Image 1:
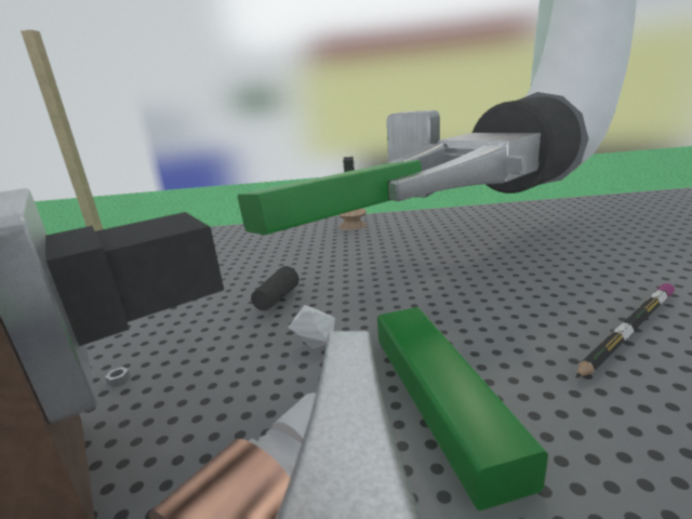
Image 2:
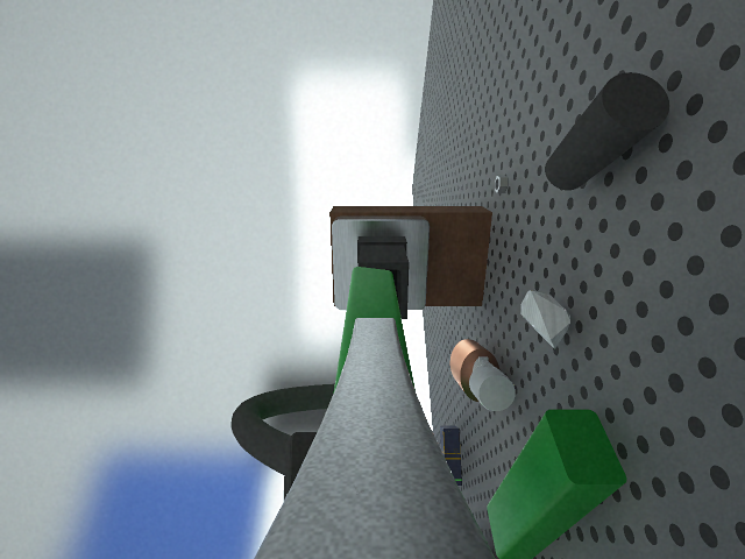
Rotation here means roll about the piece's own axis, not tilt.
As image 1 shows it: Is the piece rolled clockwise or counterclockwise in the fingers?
Counterclockwise
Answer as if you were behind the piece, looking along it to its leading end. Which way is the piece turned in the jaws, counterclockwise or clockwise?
Clockwise
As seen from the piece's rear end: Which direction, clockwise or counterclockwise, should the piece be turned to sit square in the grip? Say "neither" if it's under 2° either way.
Counterclockwise
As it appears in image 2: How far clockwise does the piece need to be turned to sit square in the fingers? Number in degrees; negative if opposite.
-7
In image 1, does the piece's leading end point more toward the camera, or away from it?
Toward
